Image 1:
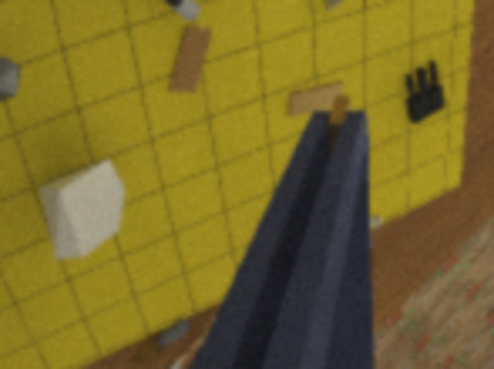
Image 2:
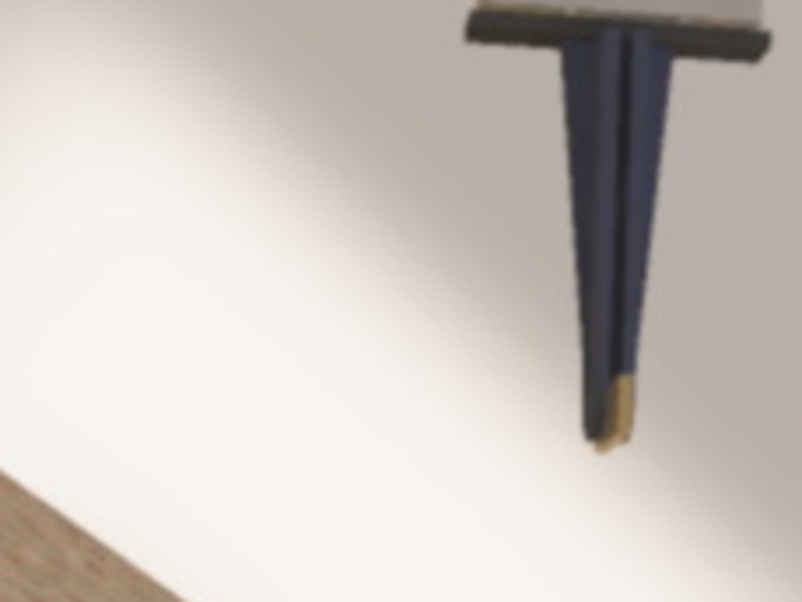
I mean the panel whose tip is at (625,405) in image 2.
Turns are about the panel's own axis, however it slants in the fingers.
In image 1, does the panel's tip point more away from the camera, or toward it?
away
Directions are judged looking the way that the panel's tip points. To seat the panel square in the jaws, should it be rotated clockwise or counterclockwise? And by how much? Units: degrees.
1° clockwise
